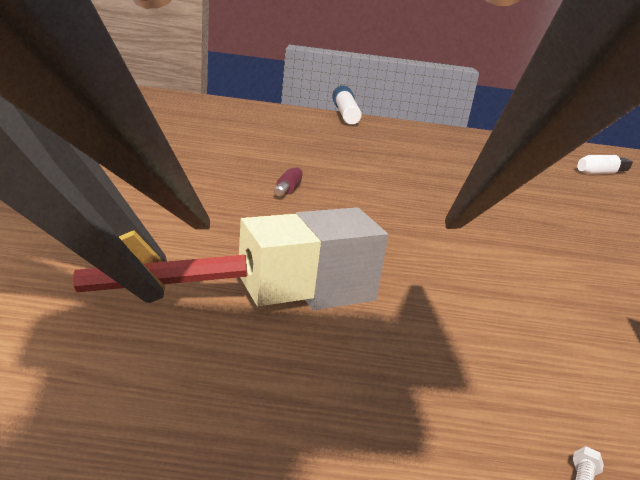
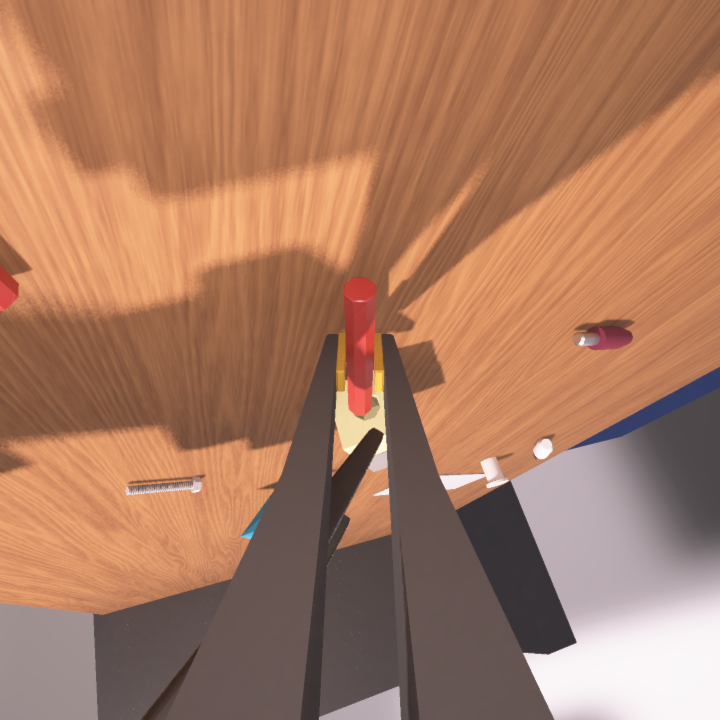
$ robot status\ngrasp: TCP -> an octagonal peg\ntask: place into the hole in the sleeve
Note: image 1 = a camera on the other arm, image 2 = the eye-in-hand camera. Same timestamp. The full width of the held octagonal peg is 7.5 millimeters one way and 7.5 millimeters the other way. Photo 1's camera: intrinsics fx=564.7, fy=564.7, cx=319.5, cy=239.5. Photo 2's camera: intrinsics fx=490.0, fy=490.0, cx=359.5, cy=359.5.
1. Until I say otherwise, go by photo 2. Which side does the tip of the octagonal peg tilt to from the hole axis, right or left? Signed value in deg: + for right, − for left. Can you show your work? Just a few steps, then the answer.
Tip at (360, 405)
50 mm back along its center line: (360, 304)
If it were straight, that would be at (307, 347)
The difference has a component of 48.4 px right
At about 4.09 px/mm, that's 48.4 / 4.09 = 11.8 mm
Its tail end leans asin(11.8 / 50) = 14° that way, so its tip points left
Final answer: -14
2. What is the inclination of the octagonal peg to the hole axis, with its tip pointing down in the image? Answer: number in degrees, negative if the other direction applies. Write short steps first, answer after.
Tip at (360, 405)
50 mm back along its center line: (360, 304)
If it were straight, that would be at (307, 347)
The difference has a component of 42.8 px up in the image
At about 3.85 px/mm, that's 42.8 / 3.85 = 11.1 mm
Its tail end leans asin(11.1 / 50) = 13° that way, so its tip points down in the image
Final answer: 13
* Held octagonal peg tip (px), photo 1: (246, 265)
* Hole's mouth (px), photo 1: (248, 261)
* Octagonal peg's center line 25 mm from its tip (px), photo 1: (171, 272)
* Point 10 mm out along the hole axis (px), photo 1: (220, 264)
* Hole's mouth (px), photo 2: (365, 406)
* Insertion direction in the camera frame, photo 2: [0.24, 0.35, 0.90]
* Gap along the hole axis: 1.3 mm
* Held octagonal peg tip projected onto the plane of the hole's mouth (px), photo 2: (360, 406)
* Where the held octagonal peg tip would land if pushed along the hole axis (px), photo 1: (250, 265)
